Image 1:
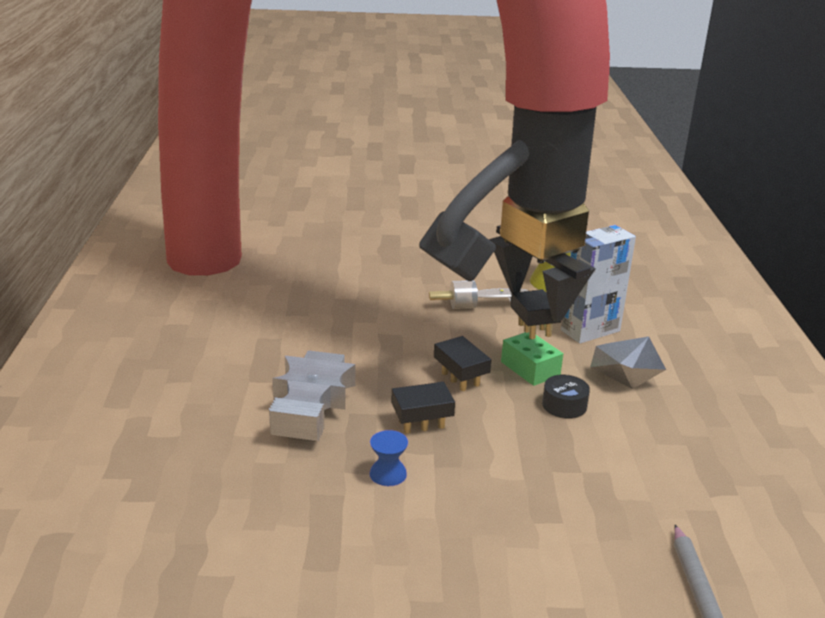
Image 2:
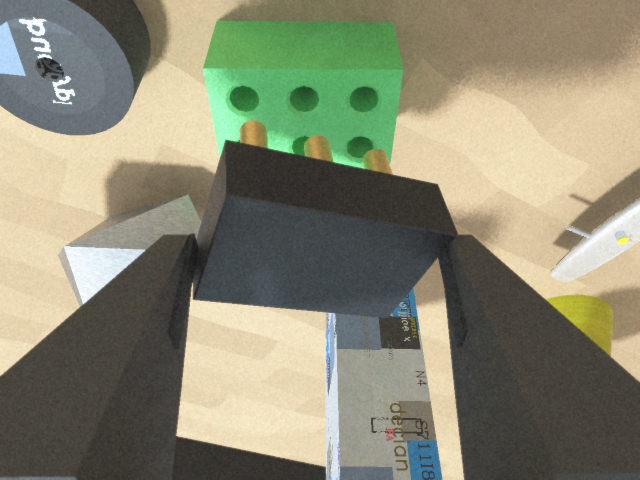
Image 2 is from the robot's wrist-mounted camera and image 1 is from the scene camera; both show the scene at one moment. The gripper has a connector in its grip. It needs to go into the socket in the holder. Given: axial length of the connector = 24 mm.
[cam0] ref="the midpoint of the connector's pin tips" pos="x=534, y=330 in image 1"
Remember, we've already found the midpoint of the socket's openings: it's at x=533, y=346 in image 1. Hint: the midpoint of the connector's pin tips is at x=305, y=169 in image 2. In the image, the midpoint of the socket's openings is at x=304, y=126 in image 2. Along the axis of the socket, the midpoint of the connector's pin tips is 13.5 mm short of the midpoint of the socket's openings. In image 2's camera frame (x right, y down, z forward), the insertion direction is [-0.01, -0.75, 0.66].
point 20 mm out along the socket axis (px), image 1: x=535, y=322
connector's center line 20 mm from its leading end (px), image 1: x=535, y=304
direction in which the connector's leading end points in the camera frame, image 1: [0.02, 0.93, 0.38]
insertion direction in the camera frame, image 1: [-0.03, 0.87, 0.49]
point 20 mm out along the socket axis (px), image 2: x=302, y=191
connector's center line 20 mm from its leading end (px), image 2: x=319, y=249
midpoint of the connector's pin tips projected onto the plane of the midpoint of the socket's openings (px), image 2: x=306, y=127
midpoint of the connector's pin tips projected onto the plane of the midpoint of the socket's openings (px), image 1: x=532, y=346
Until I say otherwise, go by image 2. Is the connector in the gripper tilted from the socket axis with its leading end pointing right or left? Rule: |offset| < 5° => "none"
left
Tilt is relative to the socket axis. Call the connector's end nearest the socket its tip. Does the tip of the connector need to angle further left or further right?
Further right
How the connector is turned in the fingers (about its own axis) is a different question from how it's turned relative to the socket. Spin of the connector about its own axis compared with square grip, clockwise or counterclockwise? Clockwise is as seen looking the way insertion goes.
clockwise
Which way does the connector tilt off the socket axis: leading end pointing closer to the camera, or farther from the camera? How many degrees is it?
closer, 1°
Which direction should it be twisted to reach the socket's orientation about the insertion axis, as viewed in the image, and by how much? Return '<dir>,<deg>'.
counterclockwise,21
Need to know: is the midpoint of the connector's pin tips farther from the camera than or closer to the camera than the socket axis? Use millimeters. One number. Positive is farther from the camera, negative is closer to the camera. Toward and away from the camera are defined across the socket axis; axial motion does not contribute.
+0.2
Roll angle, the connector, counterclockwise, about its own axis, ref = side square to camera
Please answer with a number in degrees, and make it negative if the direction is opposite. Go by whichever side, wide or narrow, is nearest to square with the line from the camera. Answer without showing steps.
-27
